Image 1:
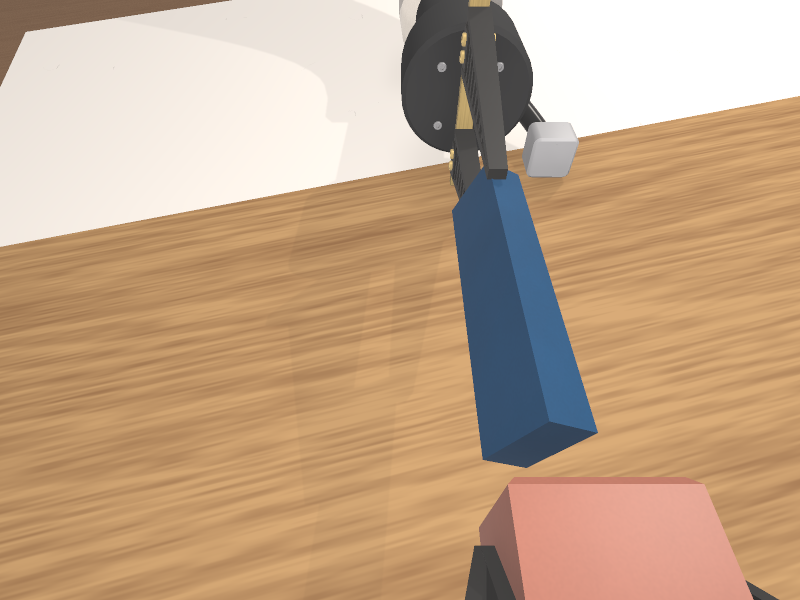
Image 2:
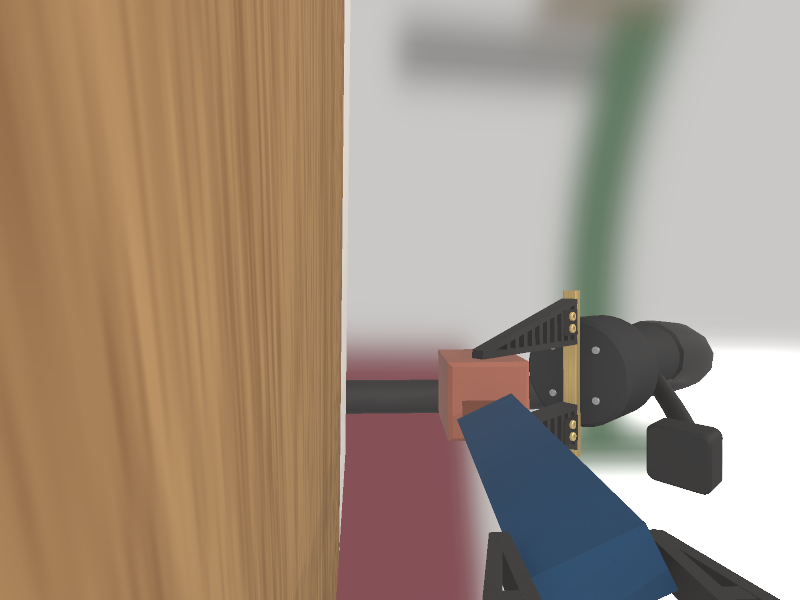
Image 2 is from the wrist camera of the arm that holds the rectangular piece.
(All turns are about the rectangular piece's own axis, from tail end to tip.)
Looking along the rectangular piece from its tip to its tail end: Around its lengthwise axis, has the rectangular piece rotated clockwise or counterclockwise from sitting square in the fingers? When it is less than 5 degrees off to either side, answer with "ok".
clockwise

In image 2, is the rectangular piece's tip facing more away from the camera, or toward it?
away

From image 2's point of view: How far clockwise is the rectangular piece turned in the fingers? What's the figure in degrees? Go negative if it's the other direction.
-26
